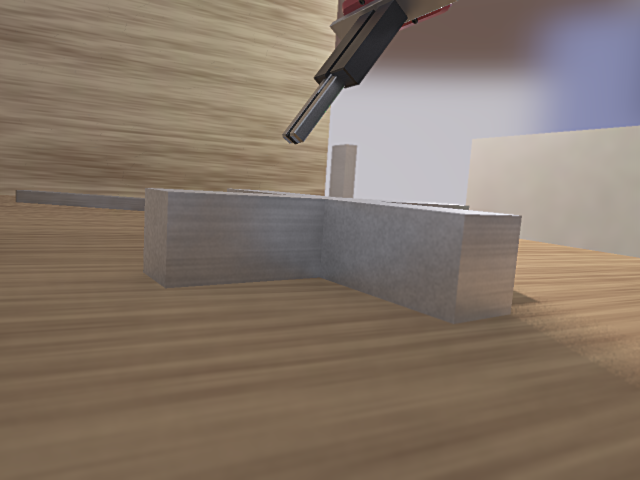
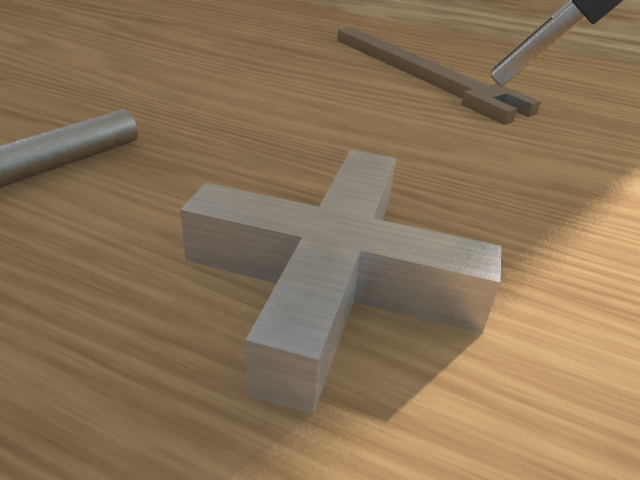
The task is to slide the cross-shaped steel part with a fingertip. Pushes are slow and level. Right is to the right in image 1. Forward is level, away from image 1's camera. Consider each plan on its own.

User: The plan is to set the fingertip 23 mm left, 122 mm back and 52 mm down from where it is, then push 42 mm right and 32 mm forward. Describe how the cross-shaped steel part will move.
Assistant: It slides, and turns clockwise by about 35° (seen from above).

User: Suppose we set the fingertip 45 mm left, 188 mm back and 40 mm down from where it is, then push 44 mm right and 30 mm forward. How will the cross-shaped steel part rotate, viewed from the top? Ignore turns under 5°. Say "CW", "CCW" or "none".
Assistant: none

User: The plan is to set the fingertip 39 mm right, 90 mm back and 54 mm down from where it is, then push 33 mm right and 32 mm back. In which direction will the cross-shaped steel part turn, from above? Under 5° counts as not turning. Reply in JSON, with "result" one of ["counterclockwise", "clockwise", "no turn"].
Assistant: {"result": "clockwise"}

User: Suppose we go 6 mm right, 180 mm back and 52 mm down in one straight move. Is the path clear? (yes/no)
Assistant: no

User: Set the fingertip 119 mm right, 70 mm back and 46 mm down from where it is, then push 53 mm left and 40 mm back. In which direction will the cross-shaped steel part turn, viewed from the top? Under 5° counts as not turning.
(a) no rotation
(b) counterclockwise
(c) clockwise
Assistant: a

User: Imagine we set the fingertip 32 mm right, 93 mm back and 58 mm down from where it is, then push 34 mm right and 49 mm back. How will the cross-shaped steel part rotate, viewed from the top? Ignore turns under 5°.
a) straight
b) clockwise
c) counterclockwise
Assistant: b

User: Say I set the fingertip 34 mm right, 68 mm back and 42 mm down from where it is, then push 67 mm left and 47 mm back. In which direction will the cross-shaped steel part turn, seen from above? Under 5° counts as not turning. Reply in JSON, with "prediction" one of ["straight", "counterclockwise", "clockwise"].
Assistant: {"prediction": "counterclockwise"}

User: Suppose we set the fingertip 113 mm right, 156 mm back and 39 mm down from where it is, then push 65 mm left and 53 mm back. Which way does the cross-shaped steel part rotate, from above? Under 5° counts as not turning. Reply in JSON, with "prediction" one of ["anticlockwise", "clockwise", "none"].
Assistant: {"prediction": "clockwise"}
